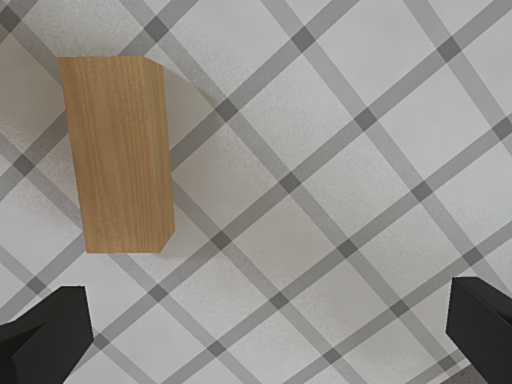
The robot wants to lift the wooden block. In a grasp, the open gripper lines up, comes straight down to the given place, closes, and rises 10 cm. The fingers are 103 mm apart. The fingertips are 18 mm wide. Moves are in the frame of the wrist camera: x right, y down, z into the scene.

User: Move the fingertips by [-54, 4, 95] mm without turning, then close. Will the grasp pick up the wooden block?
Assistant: No.
